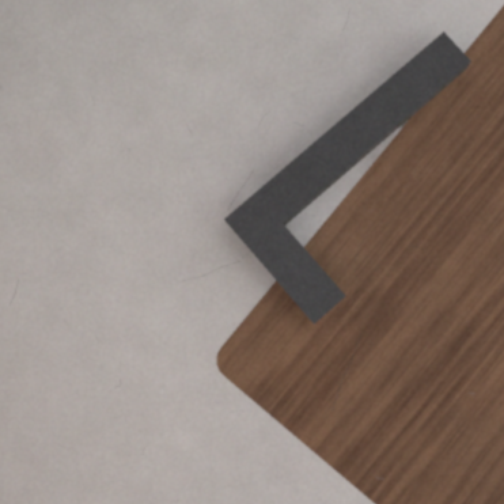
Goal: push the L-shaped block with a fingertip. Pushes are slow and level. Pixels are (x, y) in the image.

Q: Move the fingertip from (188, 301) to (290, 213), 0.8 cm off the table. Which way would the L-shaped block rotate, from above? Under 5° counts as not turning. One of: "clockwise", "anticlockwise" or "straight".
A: straight
